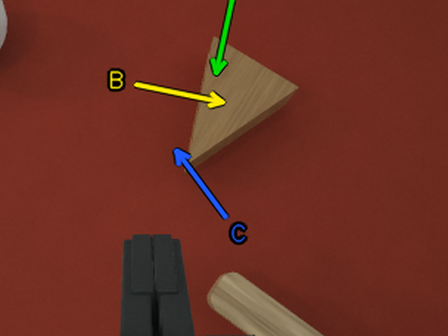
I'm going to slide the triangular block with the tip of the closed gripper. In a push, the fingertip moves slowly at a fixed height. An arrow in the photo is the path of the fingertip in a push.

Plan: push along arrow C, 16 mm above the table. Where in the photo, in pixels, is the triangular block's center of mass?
(229, 103)

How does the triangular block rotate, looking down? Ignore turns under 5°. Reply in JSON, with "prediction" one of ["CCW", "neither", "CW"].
{"prediction": "CW"}
